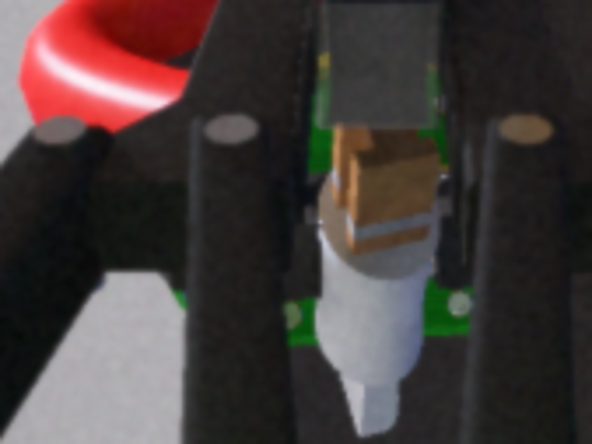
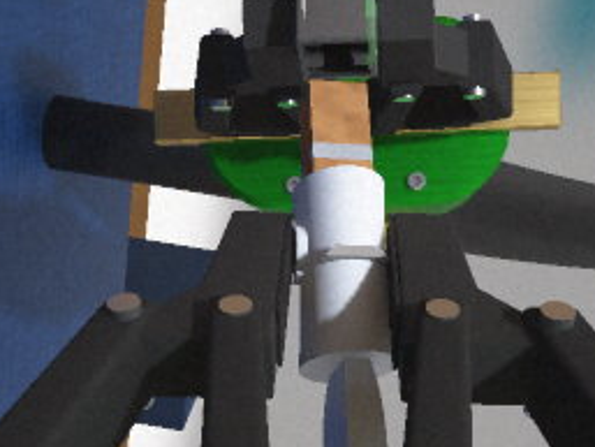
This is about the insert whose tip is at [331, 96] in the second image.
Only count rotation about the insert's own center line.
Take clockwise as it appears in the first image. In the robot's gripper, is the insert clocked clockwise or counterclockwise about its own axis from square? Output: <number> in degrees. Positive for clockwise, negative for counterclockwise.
-12.6
